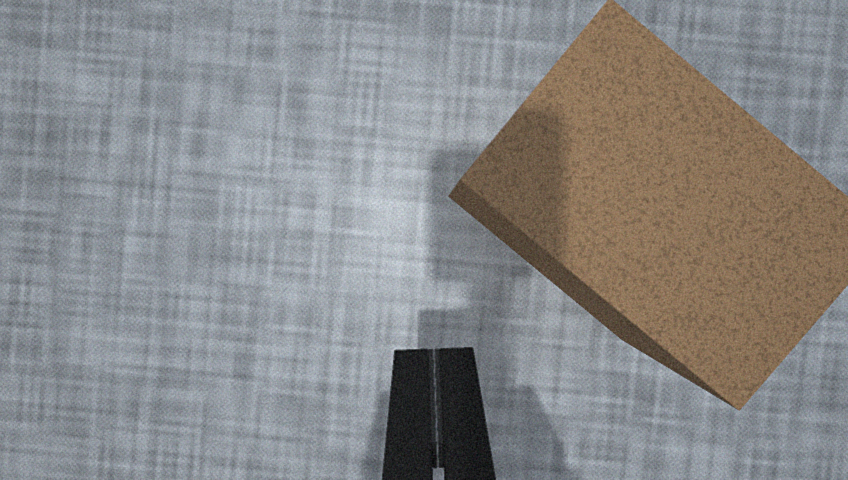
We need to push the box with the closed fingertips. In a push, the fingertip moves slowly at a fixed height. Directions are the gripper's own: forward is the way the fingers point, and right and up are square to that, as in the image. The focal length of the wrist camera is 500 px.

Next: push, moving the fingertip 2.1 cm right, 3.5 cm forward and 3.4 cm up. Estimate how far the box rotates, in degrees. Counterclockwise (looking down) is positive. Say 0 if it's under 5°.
-26

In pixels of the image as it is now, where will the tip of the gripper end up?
(516, 156)

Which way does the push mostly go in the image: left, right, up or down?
up
